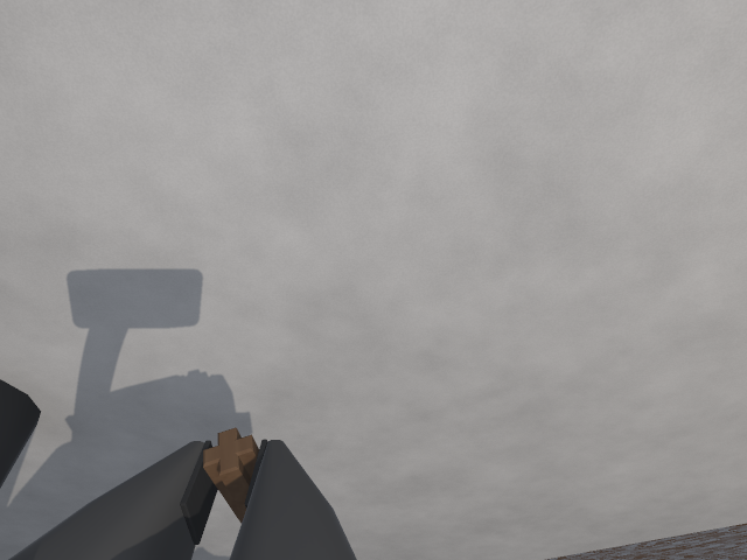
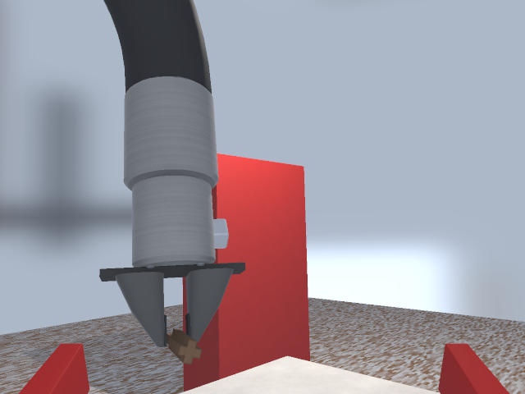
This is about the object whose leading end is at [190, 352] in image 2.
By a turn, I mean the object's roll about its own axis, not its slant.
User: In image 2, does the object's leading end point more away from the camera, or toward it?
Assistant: Toward
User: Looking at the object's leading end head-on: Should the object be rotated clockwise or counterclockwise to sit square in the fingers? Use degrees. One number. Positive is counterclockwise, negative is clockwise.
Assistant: 16.4
